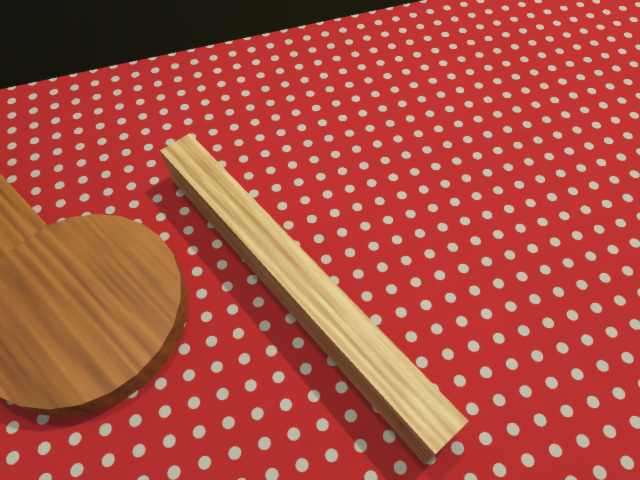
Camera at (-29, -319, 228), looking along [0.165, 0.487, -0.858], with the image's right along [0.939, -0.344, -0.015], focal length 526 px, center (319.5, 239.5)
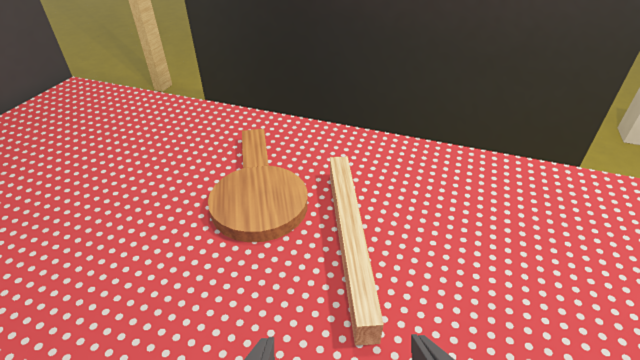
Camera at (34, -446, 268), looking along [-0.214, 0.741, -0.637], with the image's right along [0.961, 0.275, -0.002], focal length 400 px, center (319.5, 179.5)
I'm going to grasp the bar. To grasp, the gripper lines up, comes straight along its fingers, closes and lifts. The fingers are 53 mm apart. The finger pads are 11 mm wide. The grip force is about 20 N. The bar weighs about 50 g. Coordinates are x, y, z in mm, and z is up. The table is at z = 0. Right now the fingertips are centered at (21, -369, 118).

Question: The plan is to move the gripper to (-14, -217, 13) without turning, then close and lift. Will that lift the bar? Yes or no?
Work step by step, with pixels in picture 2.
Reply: Open fingertips: (310, 236) and (371, 235)
Their height above the table: 13 mm
Way in: clear.
The fingers overlap it by 26 mm from their tips.
Width at the pads: 18 mm
Once gripped, the pads press on it head-on.
Weight: about 50 g
Center of mass: (350, 233)
The pads can hold that.
Answer: Yes

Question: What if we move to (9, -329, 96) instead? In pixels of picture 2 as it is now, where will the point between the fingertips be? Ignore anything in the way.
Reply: (336, 292)

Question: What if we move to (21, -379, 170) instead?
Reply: (341, 290)

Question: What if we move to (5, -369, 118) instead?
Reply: (305, 339)

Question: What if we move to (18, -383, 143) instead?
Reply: (326, 349)

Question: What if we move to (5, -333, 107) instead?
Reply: (328, 283)

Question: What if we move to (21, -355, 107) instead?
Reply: (349, 332)

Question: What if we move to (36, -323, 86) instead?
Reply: (391, 305)
